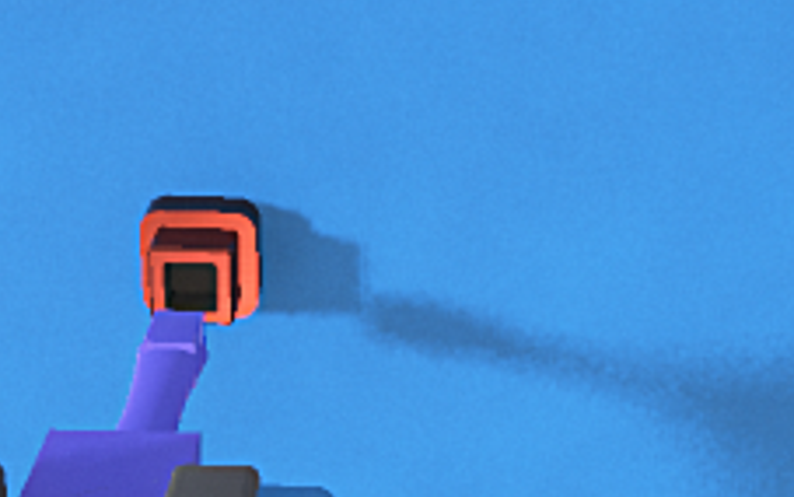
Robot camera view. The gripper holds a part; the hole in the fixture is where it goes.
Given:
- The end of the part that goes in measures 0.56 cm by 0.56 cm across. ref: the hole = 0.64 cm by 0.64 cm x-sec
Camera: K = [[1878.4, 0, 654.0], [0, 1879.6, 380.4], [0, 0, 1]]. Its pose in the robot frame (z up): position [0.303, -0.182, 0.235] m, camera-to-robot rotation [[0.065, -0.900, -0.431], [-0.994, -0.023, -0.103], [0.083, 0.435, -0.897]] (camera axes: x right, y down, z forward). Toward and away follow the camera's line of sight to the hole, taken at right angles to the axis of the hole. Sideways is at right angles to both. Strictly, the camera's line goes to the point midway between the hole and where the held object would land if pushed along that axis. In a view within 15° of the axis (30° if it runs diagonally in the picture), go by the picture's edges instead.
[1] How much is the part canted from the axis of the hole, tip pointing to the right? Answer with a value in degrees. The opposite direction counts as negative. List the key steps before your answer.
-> Tip at (180, 332)
30 mm back along its center line: (138, 455)
If it were straight, that would be at (138, 454)
The difference has a component of 0.3 px to the right
At about 10.21 px/mm, that's 0.3 / 10.21 = 0.0 mm
Its tail end leans asin(0.0 / 30) = 0° that way
Final answer: 0
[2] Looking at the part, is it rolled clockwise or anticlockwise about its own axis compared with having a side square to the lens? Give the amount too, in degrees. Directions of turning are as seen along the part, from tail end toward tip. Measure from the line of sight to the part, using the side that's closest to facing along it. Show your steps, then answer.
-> Across its tip, its midline runs from (155, 331) to (205, 332)
Square to the camera, that would run from (156, 324) to (204, 340)
So it's rolled about 19° anticlockwise
Final answer: 19° anticlockwise
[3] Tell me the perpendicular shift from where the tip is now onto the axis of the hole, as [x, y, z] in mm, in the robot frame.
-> [2.8, -0.4, 0.0]
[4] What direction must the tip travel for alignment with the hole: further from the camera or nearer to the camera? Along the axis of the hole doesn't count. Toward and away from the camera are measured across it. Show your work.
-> Tip at (180, 332), hole at (191, 287)
Gap along the axis ≈ 6.6 mm
Pushed straight in, it lands at (188, 309)
Its miss has a component of 21.4 px further from the camera
Scale that way ≈ 7.7 px/mm
Offset = 21.4 / 7.7 = 2.8 mm
Final answer: Nearer
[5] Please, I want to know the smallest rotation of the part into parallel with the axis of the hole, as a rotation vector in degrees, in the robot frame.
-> [0, 0, 0]
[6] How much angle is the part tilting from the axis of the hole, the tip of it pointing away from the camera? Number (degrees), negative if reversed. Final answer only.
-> 0
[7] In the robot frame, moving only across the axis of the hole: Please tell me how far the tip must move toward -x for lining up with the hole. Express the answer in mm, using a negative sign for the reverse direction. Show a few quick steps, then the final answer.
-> Move to the right ≈ -0.6 mm, along [-0.33, -0.94, 0.00]
Move further from the camera ≈ -2.8 mm, along [-0.94, 0.33, 0.00]
x: -0.6 × -0.33 + -2.8 × -0.94 = 2.8 mm
Final answer: -2.8
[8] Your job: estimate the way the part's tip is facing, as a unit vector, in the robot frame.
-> [0.00, 0.00, -1.00]
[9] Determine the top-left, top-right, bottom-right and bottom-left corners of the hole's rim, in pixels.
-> (162, 261), (217, 263), (219, 313), (164, 311)
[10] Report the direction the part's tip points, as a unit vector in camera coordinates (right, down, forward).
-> [-0.08, -0.44, 0.90]
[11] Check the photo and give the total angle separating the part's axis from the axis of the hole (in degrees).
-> 0
